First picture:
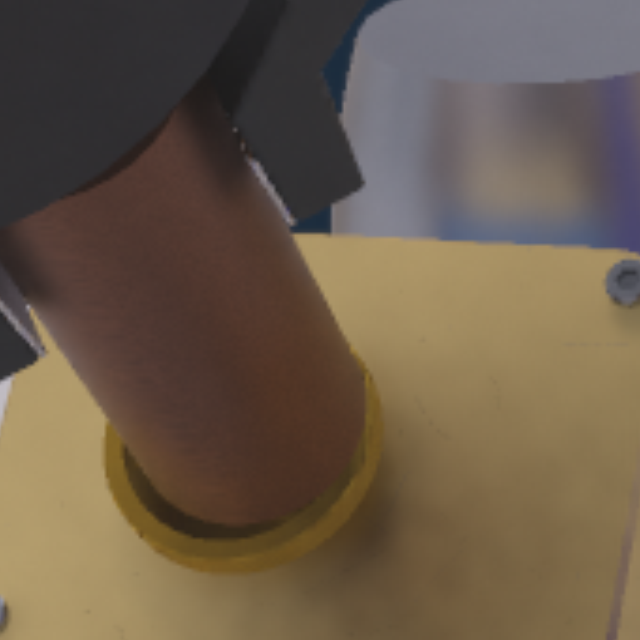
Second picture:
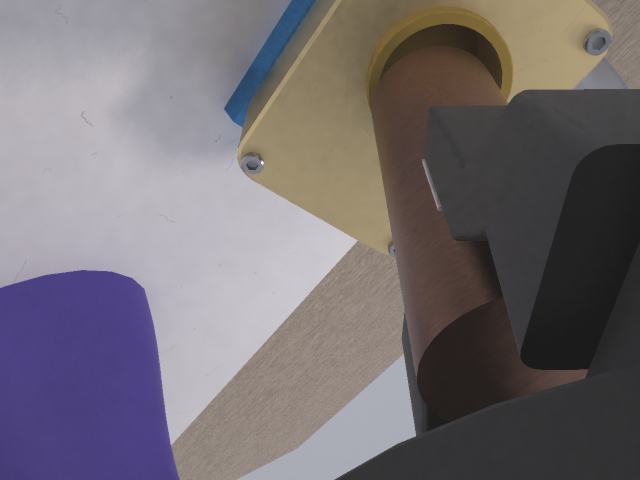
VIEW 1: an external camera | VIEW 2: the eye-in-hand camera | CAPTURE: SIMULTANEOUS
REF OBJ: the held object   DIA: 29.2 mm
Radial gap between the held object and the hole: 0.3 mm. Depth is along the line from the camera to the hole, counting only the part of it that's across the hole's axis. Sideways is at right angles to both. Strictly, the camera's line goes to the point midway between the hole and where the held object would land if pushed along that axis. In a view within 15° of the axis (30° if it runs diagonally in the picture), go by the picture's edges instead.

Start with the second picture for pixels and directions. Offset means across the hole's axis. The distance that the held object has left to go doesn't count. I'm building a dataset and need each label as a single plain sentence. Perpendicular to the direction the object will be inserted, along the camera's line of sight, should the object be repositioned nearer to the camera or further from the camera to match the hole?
It should be repositioned nearer to the camera.
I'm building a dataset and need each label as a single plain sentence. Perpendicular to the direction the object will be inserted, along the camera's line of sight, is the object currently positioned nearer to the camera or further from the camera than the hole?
It is positioned further from the camera.
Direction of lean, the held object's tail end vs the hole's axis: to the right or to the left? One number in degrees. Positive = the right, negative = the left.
-1
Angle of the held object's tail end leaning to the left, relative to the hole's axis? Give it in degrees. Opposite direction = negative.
1
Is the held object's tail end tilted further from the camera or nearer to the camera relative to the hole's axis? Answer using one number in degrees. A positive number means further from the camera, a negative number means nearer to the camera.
2
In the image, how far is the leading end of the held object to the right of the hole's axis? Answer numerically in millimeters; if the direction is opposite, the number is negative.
-3.3
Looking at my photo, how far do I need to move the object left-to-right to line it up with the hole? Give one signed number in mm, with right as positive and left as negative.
+3.3 mm
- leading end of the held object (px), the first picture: [250, 415]
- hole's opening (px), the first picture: [236, 429]
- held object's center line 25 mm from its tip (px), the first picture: [193, 320]
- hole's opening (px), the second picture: [439, 87]
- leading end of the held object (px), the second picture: [432, 107]
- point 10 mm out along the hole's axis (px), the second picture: [447, 103]
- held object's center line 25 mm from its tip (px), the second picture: [452, 161]
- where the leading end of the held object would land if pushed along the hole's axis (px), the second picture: [429, 98]
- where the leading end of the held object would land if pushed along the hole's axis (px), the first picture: [263, 433]
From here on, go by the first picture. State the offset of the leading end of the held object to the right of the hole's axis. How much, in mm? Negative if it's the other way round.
2.4
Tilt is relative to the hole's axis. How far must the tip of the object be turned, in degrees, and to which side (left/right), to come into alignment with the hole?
2 degrees, right
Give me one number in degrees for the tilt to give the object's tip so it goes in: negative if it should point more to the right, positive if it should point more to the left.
-2°
